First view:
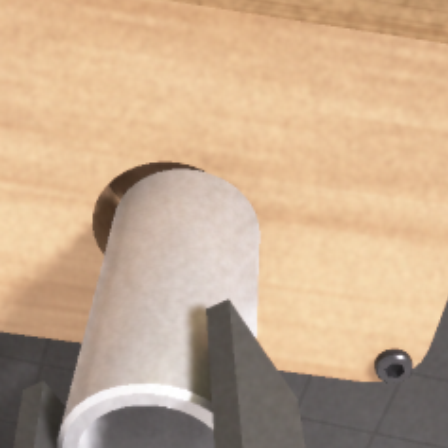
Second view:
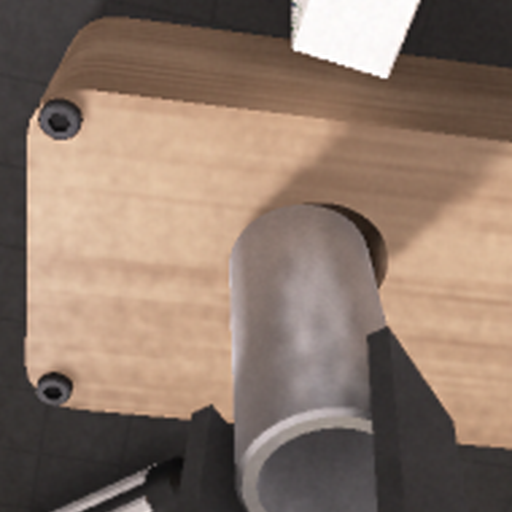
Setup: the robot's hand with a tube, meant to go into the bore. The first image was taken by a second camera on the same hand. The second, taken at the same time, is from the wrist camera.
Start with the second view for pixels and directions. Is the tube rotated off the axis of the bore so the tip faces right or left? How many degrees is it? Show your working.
Tip at [299, 264]
50 mm back along its center line: [330, 481]
If it were straight, that would be at [302, 483]
The difference has a component of 27.6 px right
At about 7.55 px/mm, that's 27.6 / 7.55 = 3.7 mm
Its back end leans asin(3.7 / 50) = 4° that way, so its tip points left
So: Left, 4 degrees
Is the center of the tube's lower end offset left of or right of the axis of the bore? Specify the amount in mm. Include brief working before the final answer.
Tip at [299, 264], bore at [318, 262]
Gap along the axis ≈ 1.1 mm
Pushed straight in, it lands at [299, 260]
Its miss has a component of 18.8 px left
Scale that way ≈ 5.58 px/mm
Offset = 18.8 / 5.58 = 3.4 mm
So: Left, 3.4 mm
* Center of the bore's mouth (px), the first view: [166, 225]
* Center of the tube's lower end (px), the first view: [185, 231]
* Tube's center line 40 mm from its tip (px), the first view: [161, 403]
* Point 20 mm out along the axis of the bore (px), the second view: [321, 334]
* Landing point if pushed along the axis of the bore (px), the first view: [185, 228]
